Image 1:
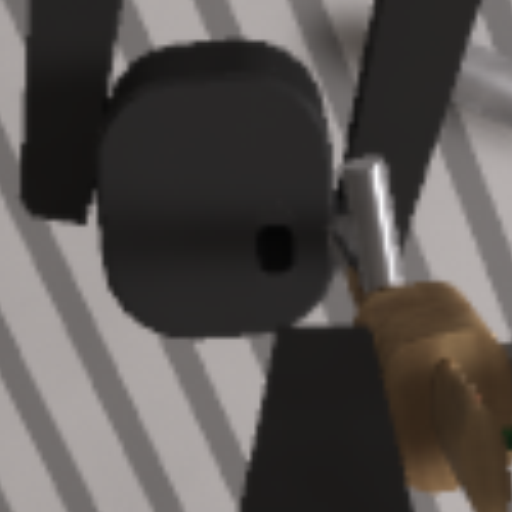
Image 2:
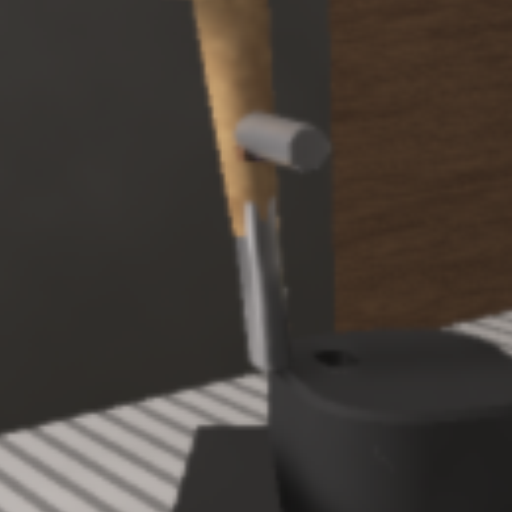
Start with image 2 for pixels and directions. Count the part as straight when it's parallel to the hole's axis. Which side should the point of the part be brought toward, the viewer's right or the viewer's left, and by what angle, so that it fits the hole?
The viewer's left, 6°

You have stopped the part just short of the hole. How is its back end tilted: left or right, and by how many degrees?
Left, 6°

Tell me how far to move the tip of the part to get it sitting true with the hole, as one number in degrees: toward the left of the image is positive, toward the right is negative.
6°

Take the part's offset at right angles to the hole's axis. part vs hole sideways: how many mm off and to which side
5.9 mm, left

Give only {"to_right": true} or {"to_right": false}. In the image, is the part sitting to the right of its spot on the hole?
{"to_right": false}

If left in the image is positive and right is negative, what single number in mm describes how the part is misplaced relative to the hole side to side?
+5.9 mm

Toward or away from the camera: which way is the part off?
Toward the camera

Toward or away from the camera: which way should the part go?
Away from the camera

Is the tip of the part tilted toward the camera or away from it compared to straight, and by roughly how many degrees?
Away from the camera, 3°

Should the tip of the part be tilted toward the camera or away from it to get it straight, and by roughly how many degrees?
Toward the camera, 3°

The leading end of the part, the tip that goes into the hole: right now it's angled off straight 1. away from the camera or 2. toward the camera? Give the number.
1
